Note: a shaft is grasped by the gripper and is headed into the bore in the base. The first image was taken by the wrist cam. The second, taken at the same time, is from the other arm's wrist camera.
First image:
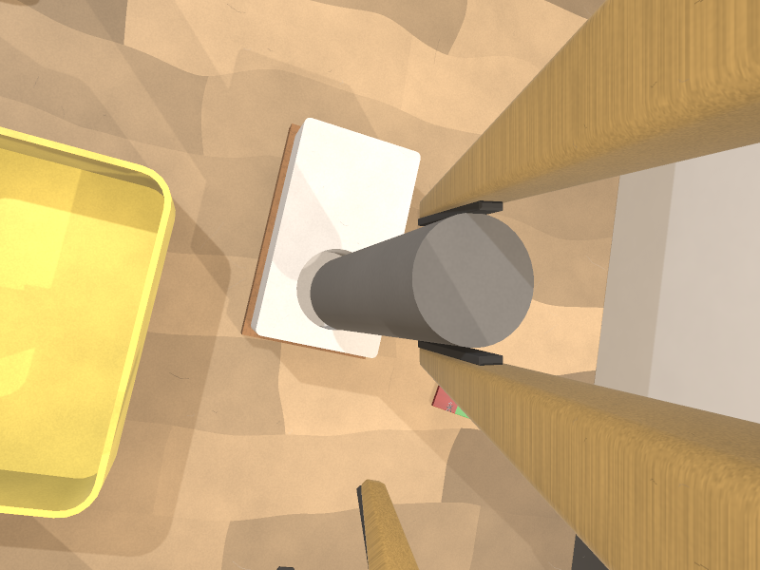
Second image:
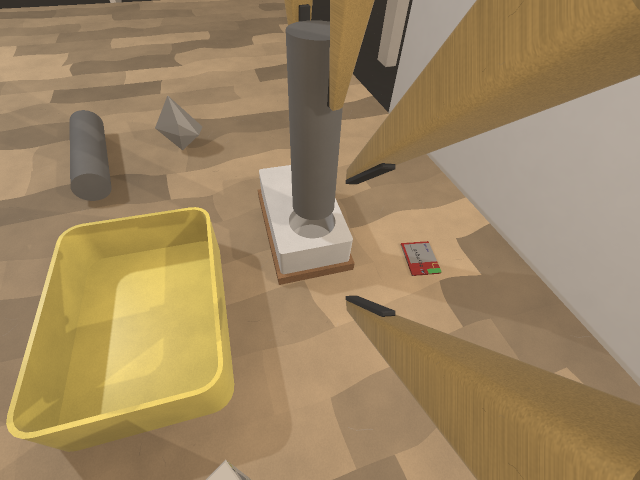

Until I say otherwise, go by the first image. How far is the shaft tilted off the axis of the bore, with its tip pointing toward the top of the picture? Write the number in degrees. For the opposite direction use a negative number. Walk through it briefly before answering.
Tip at [346, 293]
50 mm back along its center line: [387, 289]
If it were straight, that would be at [385, 296]
The difference has a component of 7.2 px toward the top of the picture
At about 3.17 px/mm, that's 7.2 / 3.17 = 2.3 mm
Its tail end leans asin(2.3 / 50) = 3° that way, so its tip points toward the bottom of the picture
Answer: -3
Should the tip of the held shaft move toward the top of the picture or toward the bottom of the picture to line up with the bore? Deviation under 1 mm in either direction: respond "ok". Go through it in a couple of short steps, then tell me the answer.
Tip at [346, 293], bore at [337, 289]
Gap along the axis ≈ 16.8 mm
Pushed straight in, it lands at [336, 292]
Its miss has a component of 3.4 px toward the bottom of the picture
Scale that way ≈ 2.34 px/mm
Offset = 3.4 / 2.34 = 1.5 mm
Answer: up
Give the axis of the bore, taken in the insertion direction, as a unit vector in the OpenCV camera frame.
[-0.30, 0.00, 0.96]
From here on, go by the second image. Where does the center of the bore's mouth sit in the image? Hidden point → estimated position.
[312, 220]
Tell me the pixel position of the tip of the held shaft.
[313, 205]
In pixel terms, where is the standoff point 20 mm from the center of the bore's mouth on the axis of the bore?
[312, 201]
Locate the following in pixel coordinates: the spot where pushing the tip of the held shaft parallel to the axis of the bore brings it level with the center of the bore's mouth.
[312, 221]
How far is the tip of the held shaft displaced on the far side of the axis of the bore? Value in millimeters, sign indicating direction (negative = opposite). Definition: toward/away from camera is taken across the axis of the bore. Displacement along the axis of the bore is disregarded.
-1.4
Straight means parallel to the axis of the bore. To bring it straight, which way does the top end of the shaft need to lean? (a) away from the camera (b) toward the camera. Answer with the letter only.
b
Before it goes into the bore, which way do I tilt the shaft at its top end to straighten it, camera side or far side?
Camera side
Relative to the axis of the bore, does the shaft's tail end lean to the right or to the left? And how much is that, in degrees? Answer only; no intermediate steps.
left, 1°
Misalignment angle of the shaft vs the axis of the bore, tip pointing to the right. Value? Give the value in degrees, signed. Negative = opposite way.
1
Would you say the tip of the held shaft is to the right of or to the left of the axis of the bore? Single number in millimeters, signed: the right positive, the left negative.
0.6
